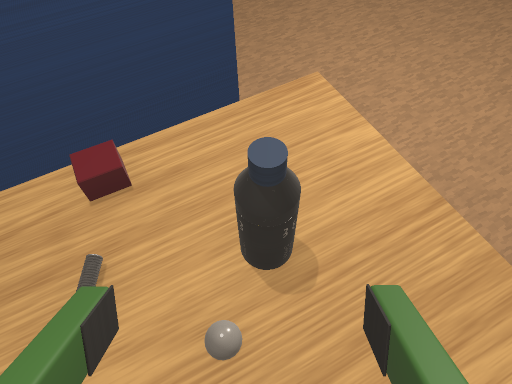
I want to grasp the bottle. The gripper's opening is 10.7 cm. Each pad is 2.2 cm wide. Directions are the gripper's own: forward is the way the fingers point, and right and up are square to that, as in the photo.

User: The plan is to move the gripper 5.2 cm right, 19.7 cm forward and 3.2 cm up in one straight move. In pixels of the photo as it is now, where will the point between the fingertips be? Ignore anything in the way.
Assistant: (307, 153)

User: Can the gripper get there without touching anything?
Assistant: No.
